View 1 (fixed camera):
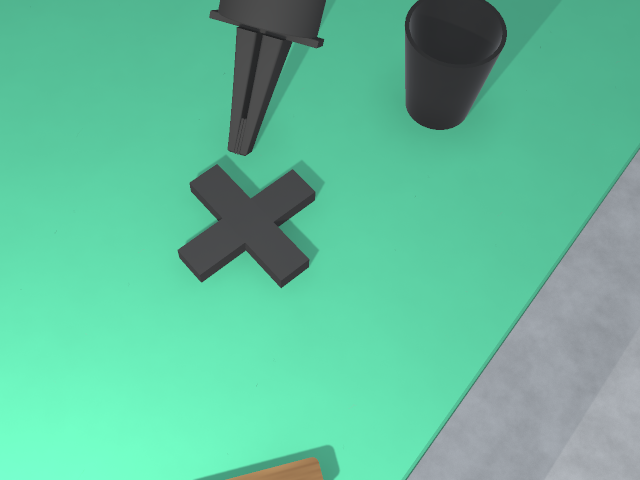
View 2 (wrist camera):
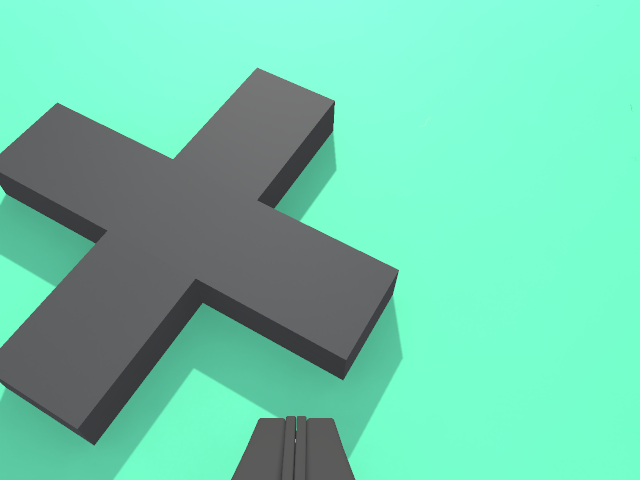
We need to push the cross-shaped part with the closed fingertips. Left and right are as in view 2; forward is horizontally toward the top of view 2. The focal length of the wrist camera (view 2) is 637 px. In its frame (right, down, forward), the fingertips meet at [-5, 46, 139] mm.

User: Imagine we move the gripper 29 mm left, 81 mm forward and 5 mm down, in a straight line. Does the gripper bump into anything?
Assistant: Yes

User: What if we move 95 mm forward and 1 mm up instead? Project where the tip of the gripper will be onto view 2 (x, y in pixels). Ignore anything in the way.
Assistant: [302, 123]

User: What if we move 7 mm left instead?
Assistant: [264, 450]

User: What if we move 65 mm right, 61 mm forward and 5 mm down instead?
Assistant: [534, 233]
